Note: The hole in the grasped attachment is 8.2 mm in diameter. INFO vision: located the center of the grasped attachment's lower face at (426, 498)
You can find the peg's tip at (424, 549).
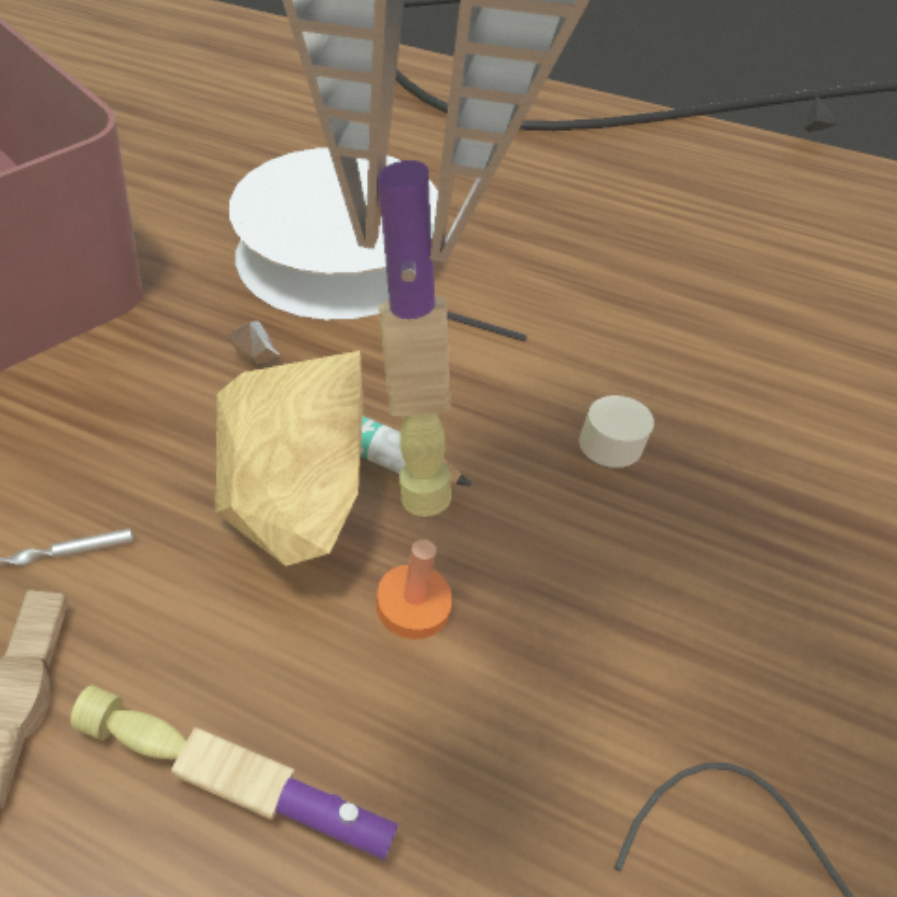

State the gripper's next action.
Tilt the grasped attachment's back end 9.7 deg right, pivoting on its bottom. Move the grasped attachment 2 mm right and 1 mm toward the camera. Then slide it straight on.

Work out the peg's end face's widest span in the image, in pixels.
25 px

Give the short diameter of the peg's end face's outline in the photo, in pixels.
19 px

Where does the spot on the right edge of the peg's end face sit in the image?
(436, 551)

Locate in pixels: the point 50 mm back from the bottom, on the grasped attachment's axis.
(416, 363)

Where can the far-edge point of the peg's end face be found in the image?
(425, 539)

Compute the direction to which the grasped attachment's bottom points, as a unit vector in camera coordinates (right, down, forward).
[0.18, 0.62, 0.76]

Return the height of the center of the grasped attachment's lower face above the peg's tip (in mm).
23 mm

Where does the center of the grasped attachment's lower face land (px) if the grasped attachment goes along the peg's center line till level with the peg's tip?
(417, 545)

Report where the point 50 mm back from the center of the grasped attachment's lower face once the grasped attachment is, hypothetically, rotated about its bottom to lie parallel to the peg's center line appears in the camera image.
(450, 368)
